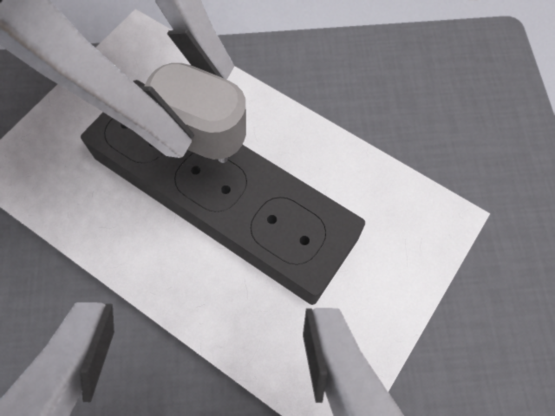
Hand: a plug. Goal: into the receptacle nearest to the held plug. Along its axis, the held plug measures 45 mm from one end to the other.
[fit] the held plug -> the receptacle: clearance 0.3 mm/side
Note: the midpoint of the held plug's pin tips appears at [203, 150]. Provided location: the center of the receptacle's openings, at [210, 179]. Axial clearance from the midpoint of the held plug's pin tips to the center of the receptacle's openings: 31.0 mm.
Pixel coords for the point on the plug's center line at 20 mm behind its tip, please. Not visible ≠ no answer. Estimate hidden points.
[199, 127]
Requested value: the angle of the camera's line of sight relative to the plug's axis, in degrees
29
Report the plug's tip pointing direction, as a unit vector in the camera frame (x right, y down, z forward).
[-0.05, 0.38, 0.92]
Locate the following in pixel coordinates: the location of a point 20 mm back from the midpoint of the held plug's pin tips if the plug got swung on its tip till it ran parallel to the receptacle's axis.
[197, 127]
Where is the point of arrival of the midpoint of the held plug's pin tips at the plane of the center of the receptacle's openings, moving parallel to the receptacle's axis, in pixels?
[211, 181]
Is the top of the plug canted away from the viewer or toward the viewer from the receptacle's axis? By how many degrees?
1 degree toward
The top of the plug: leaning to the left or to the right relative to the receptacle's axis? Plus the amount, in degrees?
3 degrees right
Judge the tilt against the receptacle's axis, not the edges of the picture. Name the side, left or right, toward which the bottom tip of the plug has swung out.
left
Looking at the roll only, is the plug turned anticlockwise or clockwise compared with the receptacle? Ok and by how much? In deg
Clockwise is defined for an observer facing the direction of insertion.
11 degrees anticlockwise
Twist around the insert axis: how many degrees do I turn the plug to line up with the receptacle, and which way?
11°, clockwise
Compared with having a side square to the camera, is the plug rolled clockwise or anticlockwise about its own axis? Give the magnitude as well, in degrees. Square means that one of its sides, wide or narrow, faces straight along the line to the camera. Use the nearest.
35 degrees clockwise
